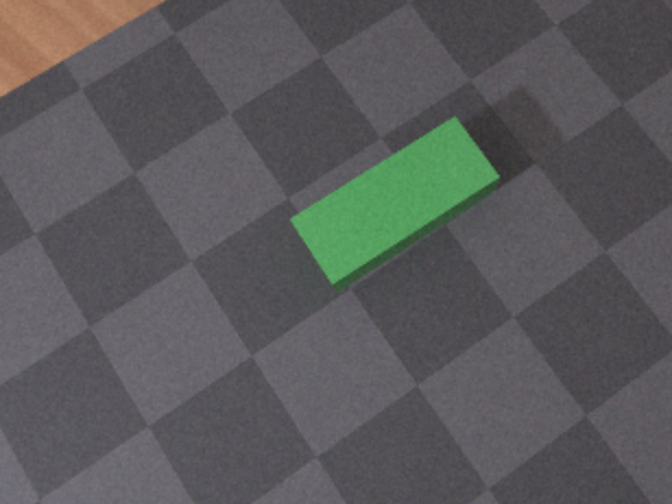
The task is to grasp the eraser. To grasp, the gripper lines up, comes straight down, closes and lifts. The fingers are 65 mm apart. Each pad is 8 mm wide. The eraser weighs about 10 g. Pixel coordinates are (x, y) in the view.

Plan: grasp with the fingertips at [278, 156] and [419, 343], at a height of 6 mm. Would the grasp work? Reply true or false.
true
